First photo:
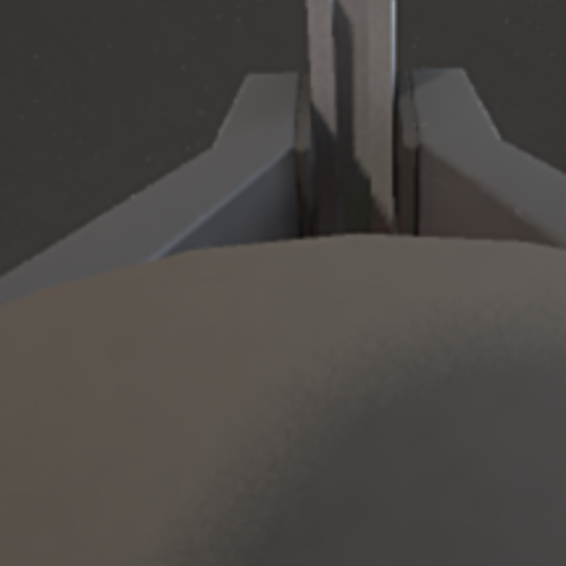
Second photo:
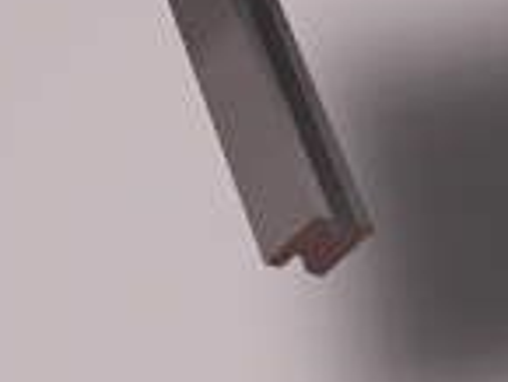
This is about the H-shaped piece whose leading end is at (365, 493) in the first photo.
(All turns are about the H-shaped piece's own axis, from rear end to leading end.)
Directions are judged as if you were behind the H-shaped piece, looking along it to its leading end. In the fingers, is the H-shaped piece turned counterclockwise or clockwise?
clockwise
